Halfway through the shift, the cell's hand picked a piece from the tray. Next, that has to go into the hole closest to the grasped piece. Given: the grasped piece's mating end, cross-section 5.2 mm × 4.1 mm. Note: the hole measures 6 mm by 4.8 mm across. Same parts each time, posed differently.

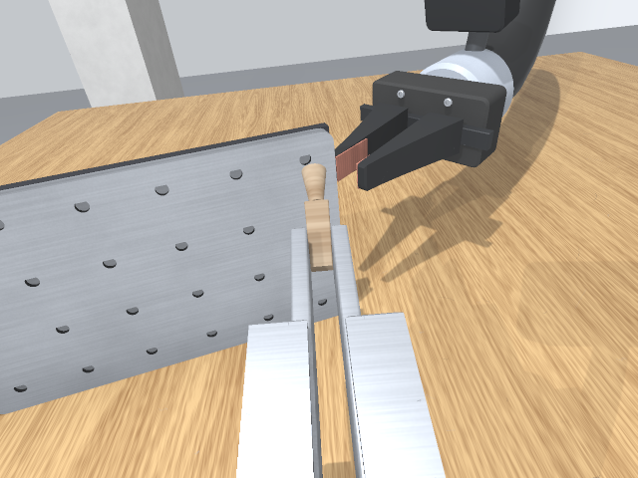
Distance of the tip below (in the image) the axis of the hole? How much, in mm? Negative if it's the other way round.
-1

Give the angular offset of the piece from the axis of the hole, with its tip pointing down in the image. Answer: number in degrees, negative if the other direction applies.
-12

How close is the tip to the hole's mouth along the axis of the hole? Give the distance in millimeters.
12 mm

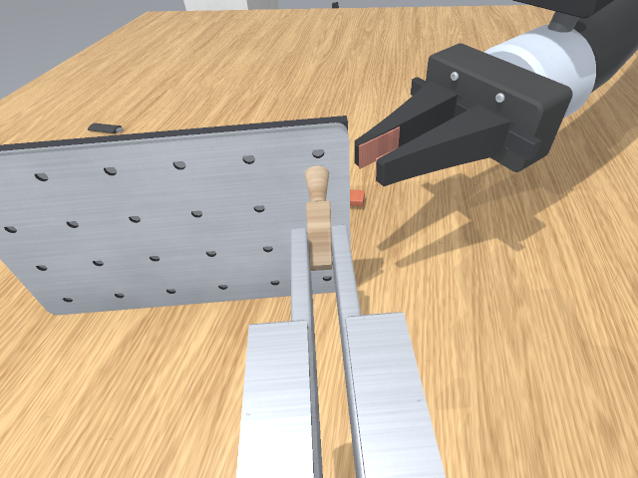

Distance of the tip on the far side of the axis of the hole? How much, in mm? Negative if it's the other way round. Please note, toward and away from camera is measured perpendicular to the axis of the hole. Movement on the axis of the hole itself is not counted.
0

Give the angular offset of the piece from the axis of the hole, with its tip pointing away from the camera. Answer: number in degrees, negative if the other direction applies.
2

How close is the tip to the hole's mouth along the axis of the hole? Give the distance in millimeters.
13 mm
